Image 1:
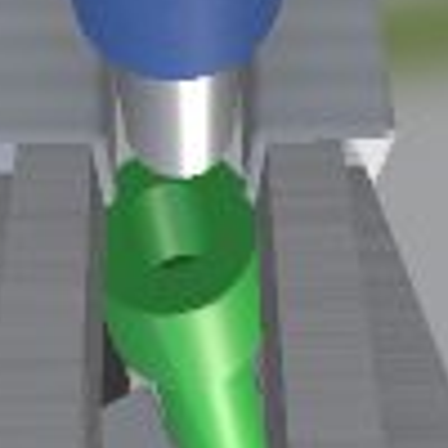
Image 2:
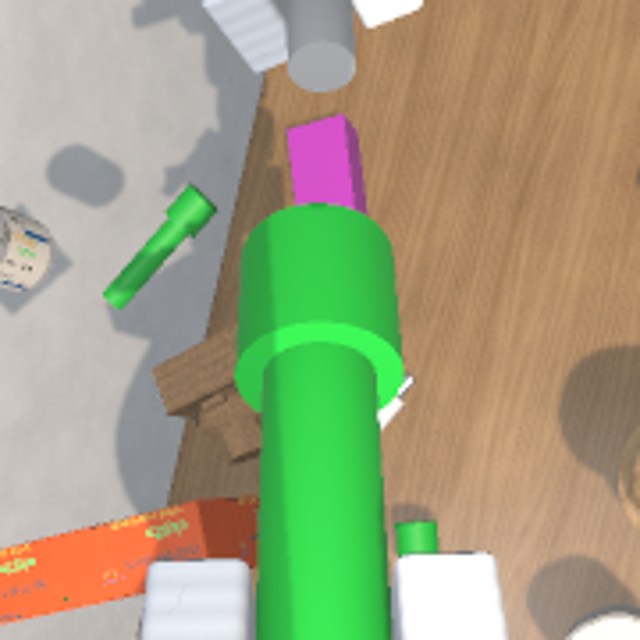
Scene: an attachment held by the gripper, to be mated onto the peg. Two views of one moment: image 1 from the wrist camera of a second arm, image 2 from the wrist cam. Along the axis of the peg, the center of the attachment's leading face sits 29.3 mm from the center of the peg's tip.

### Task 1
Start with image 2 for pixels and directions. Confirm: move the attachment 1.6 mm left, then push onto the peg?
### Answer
No. That move goes the wrong way. Swing the attachment's tail end 16° farther from the camera, pivoting on its leading end. Move the attachment 1.6 mm right. Then push it straight on.
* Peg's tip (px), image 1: (179, 121)
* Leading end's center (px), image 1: (168, 224)
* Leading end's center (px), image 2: (317, 262)
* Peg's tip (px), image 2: (322, 67)
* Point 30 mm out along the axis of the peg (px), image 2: (330, 268)
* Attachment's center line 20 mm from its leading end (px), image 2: (319, 391)
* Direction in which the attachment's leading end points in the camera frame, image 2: [-0.01, -0.84, 0.54]
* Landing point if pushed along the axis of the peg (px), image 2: (309, 66)
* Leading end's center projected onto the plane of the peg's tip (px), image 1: (163, 132)
